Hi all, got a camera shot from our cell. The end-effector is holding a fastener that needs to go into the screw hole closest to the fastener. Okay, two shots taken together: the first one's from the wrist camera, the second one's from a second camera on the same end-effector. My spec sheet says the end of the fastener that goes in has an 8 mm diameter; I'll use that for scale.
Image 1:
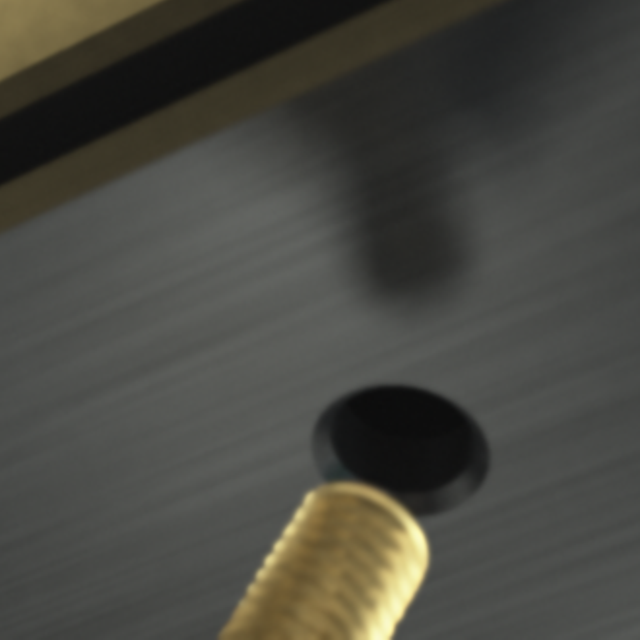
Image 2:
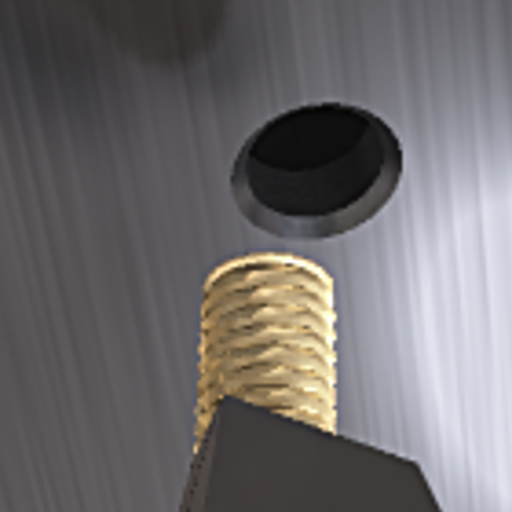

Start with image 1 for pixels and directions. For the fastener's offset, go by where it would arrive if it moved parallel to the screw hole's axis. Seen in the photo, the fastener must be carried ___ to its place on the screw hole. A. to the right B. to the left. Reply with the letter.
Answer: A

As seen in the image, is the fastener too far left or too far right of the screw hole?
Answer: Too far left

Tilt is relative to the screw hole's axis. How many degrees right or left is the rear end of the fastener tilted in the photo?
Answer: 17° left.

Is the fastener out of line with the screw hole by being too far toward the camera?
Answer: Yes
